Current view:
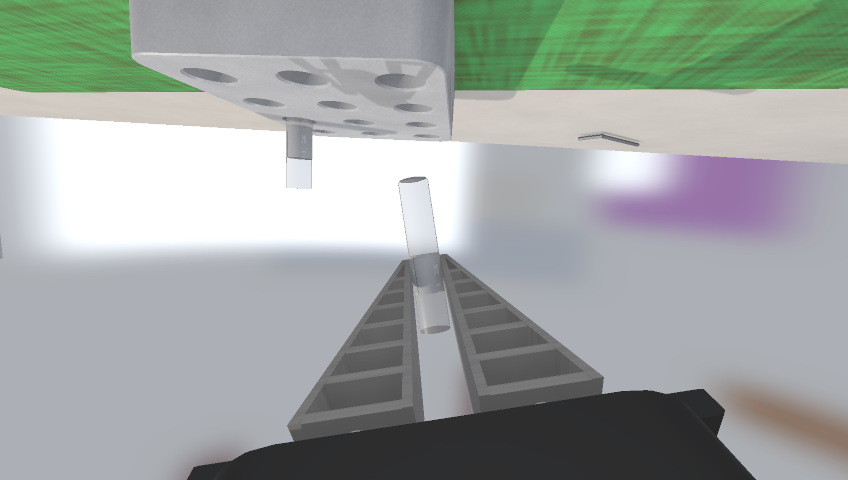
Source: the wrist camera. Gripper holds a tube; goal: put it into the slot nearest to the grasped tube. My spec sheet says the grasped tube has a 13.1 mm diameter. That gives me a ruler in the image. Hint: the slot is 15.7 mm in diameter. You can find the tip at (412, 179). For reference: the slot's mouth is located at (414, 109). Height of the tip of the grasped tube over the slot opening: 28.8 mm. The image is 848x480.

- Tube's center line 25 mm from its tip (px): (421, 237)
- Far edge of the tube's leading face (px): (412, 182)
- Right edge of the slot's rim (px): (432, 110)
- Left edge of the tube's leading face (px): (399, 181)
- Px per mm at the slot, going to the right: 2.4
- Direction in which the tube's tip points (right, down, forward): [-0.15, -0.99, 0.02]
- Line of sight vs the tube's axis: 78 degrees
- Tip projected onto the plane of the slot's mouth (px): (416, 110)
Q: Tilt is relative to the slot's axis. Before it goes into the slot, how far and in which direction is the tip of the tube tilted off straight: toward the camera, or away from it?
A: 9° away from the camera
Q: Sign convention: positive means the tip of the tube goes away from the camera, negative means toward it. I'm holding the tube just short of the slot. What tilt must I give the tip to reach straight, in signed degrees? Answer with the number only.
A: -9
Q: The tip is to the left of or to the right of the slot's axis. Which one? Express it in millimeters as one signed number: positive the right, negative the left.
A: +1.0
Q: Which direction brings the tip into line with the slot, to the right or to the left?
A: Left
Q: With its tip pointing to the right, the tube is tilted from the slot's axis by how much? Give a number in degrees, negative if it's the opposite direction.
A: -12
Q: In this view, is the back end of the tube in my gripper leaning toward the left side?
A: No
